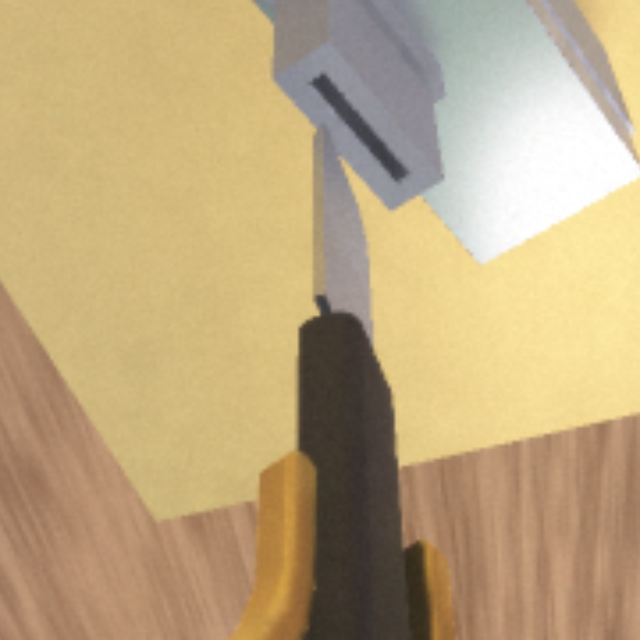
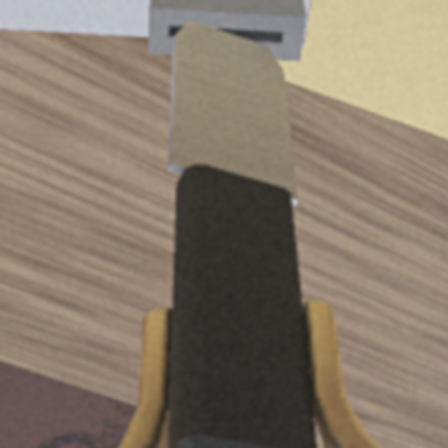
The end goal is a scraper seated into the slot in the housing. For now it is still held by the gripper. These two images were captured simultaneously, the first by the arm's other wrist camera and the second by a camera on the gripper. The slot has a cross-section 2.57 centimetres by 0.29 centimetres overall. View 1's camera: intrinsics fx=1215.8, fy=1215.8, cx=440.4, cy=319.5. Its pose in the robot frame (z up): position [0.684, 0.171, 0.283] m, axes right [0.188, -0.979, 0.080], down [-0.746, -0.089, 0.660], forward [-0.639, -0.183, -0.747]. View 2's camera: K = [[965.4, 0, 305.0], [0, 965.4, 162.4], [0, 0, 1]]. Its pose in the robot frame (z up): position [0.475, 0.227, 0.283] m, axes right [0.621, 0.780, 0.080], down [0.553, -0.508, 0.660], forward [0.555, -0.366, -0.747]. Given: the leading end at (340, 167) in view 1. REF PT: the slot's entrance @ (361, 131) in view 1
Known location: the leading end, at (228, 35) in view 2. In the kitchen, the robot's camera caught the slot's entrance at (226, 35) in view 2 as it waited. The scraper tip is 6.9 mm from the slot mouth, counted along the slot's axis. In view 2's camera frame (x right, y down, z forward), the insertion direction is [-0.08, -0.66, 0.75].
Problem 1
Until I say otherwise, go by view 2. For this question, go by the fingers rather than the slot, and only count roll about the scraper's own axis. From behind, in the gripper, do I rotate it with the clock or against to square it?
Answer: against
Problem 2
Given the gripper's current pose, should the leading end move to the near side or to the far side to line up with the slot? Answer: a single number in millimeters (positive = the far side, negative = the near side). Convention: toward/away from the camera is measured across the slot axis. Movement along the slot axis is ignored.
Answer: 4.7
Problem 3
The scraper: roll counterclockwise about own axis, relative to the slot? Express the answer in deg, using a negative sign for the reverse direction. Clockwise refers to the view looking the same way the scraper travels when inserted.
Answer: -18.5
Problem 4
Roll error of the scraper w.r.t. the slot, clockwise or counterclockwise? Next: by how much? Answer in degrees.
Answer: Clockwise, 18.5°
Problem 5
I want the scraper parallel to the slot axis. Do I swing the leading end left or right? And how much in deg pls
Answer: 0.0°
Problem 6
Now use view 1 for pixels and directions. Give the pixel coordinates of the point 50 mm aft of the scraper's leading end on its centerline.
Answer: (346, 366)
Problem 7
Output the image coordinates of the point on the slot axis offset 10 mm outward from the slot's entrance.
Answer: (363, 163)
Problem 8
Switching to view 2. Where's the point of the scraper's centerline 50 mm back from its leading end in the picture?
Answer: (234, 193)
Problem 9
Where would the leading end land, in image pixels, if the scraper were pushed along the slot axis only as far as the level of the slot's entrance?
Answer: (228, 17)
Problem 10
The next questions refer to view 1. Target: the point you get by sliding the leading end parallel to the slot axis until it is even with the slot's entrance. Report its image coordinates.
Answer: (339, 145)
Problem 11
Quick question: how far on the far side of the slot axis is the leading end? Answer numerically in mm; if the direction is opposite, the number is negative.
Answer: 2.7
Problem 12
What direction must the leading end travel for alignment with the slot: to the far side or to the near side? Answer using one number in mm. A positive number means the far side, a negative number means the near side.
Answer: -2.7
